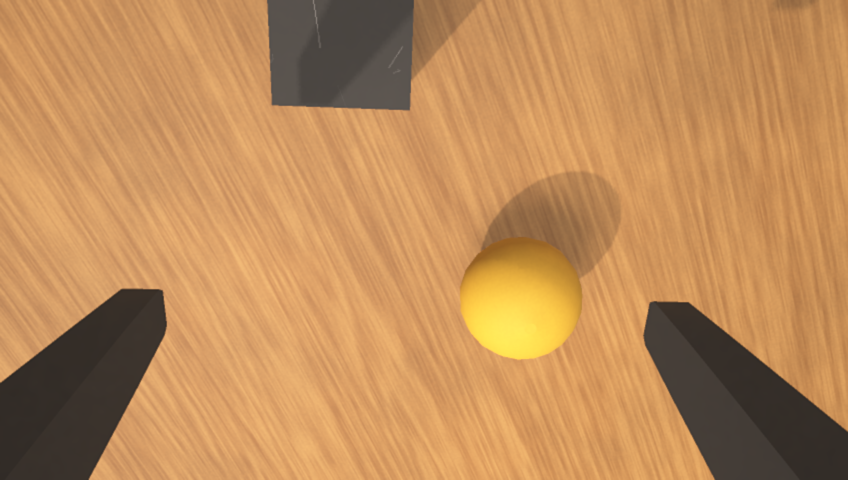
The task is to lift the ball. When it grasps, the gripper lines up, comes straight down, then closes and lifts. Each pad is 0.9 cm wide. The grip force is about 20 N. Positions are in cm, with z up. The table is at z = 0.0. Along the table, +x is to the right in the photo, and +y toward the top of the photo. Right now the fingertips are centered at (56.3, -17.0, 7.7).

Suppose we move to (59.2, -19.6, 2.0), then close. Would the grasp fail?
No

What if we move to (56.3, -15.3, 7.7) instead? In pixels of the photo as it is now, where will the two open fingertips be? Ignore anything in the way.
(150, 223) and (658, 237)

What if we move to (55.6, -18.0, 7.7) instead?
(134, 352) and (604, 362)

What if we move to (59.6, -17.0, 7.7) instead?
(342, 305) and (815, 316)

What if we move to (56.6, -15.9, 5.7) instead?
(202, 214) and (637, 226)

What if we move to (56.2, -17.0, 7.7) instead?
(160, 307) and (641, 319)

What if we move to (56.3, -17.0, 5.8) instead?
(192, 265) and (619, 276)
